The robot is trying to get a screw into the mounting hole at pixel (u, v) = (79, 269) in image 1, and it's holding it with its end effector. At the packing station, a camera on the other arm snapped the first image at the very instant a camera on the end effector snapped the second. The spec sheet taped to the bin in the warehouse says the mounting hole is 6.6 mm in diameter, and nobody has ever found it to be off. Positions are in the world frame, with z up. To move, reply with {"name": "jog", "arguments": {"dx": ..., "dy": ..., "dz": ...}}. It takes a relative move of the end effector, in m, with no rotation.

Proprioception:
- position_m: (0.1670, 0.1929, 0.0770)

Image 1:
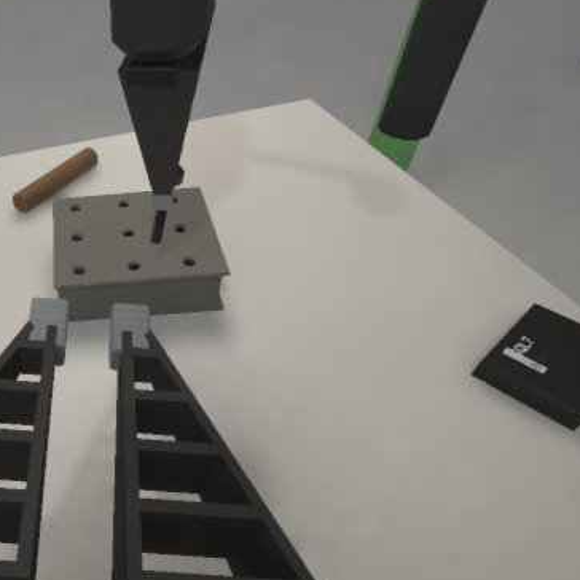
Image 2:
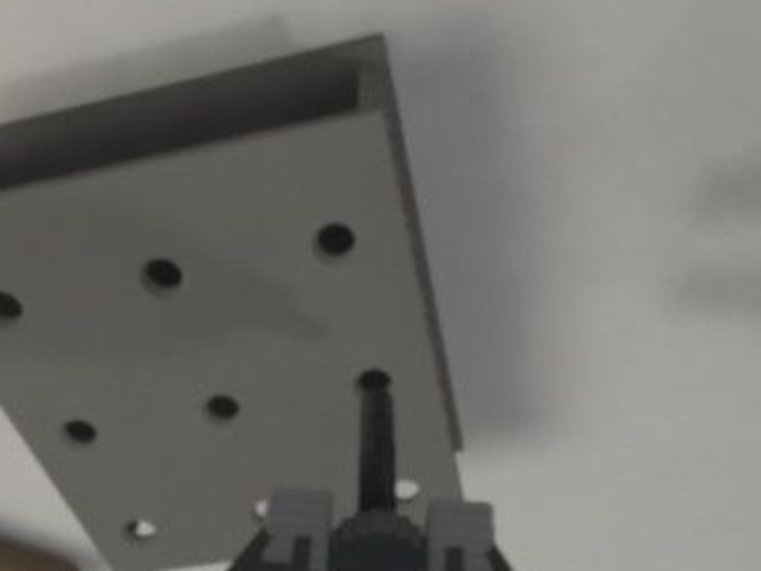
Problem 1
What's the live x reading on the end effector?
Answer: 0.1670 m
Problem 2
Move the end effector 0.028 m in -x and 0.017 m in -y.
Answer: {"name": "jog", "arguments": {"dx": -0.0280, "dy": -0.0170, "dz": 0.0000}}
